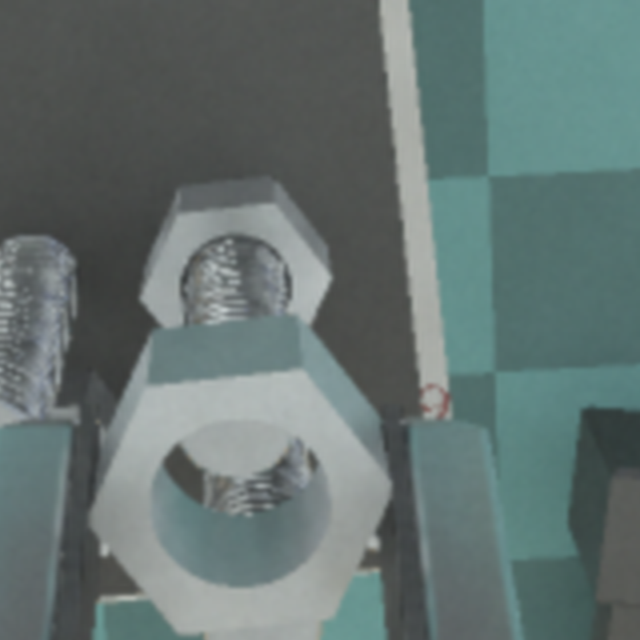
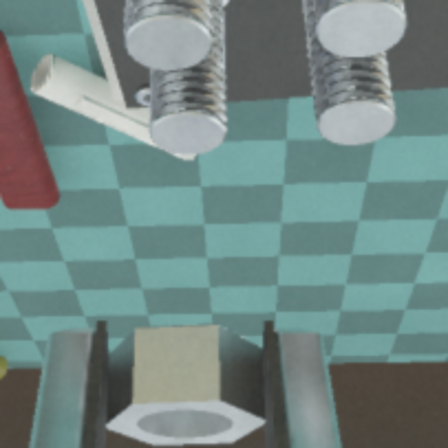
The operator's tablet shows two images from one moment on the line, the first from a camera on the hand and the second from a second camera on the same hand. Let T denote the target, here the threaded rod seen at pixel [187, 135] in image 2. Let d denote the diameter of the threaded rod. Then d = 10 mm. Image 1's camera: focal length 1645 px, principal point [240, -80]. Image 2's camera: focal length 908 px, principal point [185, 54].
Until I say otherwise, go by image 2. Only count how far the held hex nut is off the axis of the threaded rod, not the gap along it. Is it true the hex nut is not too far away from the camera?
No

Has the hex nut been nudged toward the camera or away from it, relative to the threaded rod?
Away from it
